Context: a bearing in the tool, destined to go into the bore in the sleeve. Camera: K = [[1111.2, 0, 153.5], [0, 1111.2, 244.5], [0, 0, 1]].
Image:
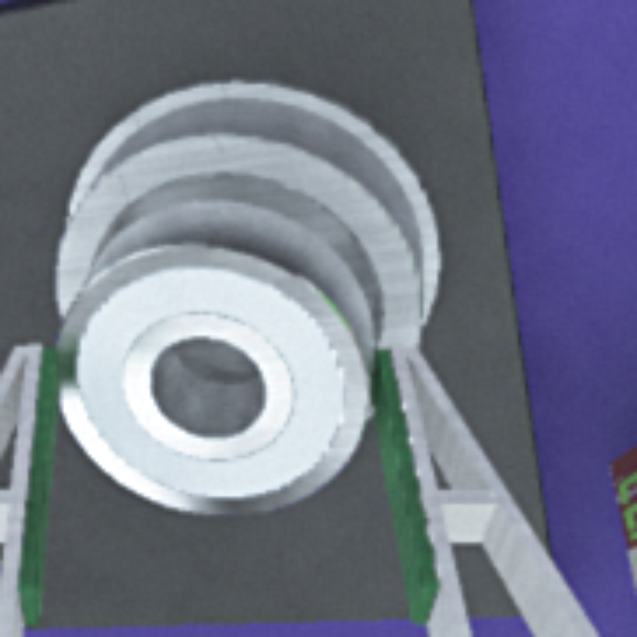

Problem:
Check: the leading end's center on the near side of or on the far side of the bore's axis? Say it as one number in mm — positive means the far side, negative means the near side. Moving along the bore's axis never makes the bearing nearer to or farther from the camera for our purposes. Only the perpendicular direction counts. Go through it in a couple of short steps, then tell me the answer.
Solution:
Leading end at (223, 336), bore at (232, 307)
Gap along the axis ≈ 7.0 mm
Pushed straight in, it lands at (231, 307)
Its miss has a component of 0.1 px to the near side
Scale that way ≈ 6.46 px/mm
Offset = 0.1 / 6.46 = 0.0 mm
Final answer: 0.0
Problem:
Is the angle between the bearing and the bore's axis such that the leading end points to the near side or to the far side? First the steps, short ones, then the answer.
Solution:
If it were straight, the bearing would be seen about 34° from end-on
It's seen about 32° from end-on
Its tail end leans 34 - 32 = 2° to the near side, so its leading end points to the far side
Final answer: far side
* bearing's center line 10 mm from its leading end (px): (210, 379)
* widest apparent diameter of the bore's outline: 286 px
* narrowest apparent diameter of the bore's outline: 239 px
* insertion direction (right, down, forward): [0.22, -0.47, 0.86]
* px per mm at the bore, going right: 7.7
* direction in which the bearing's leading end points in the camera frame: [0.21, -0.43, 0.88]
